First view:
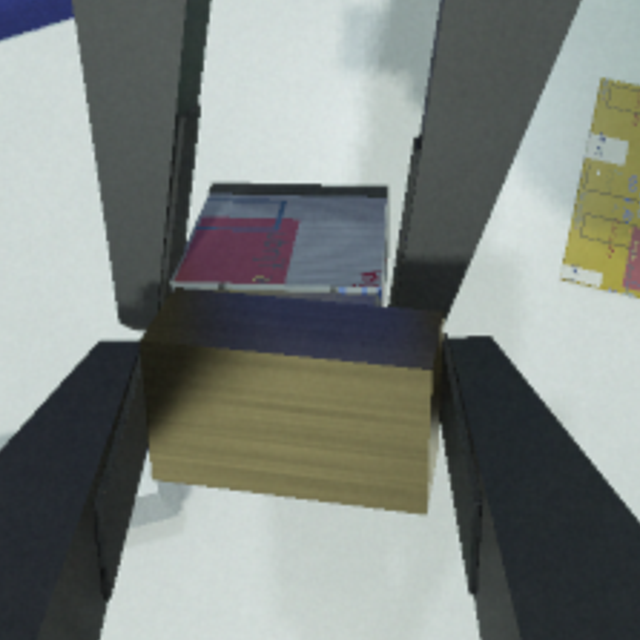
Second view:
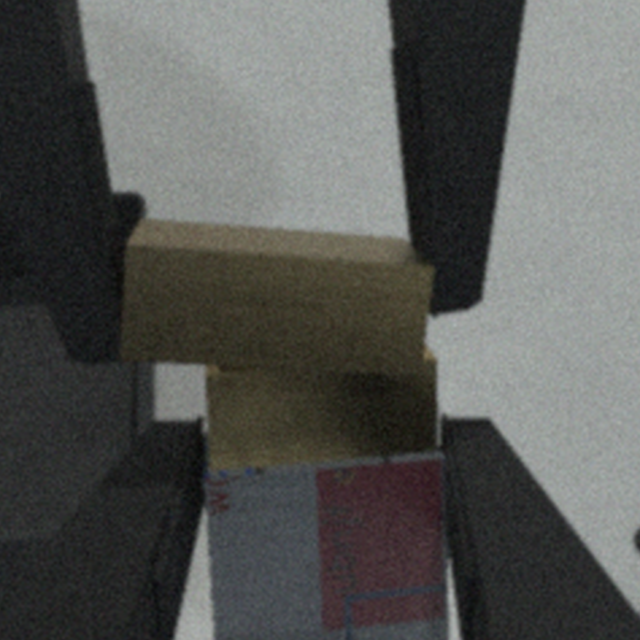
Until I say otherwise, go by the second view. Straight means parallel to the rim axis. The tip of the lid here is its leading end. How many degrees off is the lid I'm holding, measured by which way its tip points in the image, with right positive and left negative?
-7°
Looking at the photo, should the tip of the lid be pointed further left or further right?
It should be pointed further right.
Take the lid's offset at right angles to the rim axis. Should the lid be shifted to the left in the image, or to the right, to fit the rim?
It should be shifted to the right.
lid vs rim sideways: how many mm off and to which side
6.0 mm, left
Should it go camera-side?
No.
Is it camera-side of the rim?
Yes.
